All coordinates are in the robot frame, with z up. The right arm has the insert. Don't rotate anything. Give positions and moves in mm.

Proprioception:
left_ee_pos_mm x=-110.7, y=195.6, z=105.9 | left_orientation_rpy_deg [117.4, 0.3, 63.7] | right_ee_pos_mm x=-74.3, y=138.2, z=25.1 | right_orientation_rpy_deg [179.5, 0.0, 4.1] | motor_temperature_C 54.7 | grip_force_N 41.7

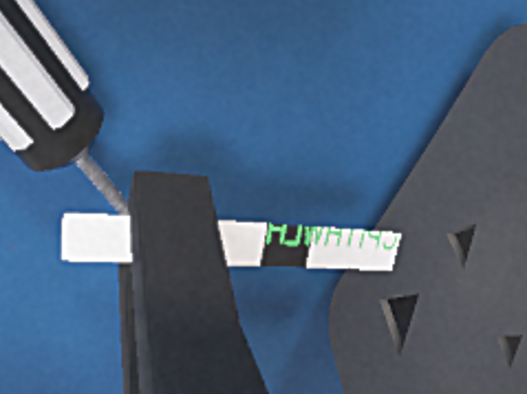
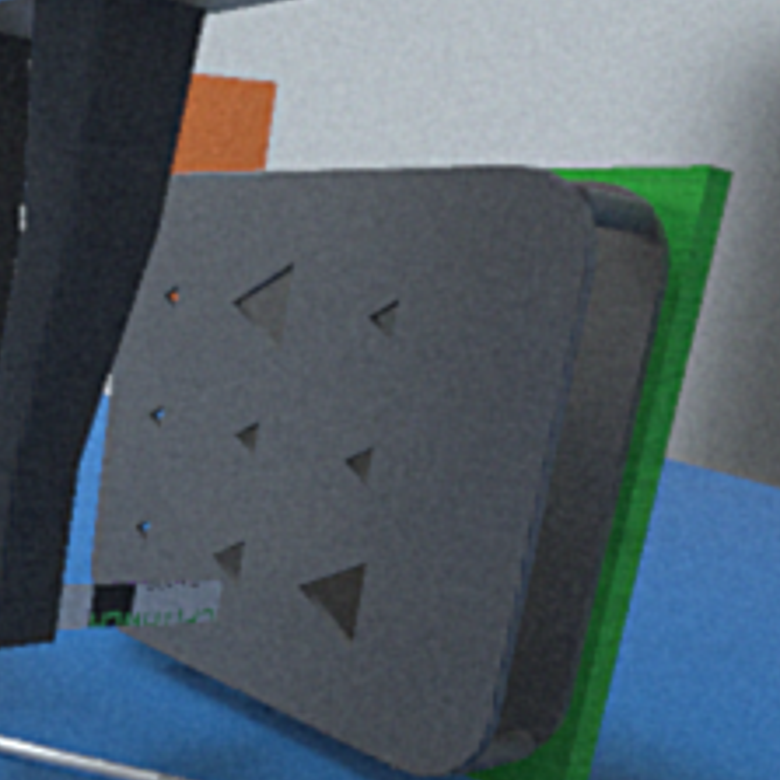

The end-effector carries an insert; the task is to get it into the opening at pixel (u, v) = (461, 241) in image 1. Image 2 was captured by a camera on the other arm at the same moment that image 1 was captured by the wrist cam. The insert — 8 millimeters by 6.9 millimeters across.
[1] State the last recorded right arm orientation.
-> [179.5, 0.0, 4.1]
